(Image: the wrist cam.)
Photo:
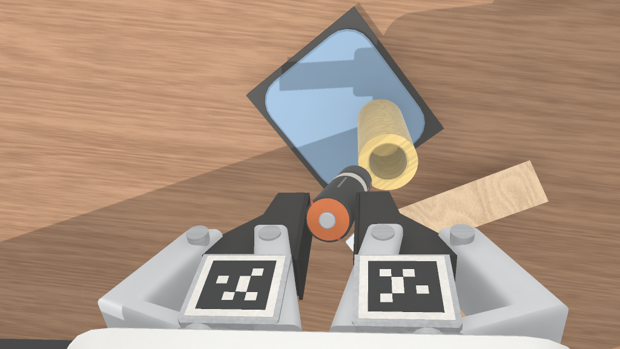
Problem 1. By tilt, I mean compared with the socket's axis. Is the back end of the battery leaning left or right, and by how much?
Left, 7°
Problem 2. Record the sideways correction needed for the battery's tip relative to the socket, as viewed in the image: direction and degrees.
Left, 7°
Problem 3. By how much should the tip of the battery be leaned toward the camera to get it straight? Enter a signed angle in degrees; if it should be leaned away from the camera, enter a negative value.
11°
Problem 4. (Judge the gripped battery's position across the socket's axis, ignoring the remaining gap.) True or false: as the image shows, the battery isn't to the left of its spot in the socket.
False
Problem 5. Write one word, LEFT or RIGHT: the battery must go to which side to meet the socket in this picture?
RIGHT
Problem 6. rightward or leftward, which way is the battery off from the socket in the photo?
leftward
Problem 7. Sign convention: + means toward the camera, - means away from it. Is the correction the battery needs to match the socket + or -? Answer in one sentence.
The correction is +.
